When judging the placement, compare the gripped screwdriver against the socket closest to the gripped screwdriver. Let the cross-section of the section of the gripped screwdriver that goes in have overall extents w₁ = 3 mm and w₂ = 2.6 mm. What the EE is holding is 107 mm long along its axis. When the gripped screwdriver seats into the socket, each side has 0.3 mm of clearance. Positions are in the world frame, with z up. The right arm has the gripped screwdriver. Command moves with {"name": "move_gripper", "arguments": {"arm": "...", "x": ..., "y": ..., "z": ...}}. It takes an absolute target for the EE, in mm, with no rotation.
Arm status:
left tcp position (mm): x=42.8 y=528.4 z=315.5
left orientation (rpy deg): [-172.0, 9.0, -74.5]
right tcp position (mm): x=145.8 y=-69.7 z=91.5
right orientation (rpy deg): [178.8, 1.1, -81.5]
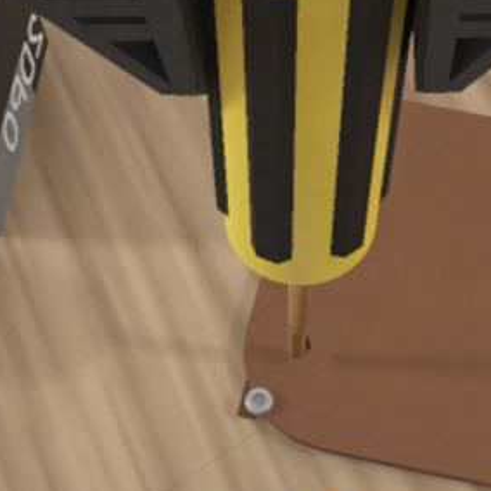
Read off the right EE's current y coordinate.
-69.7 mm
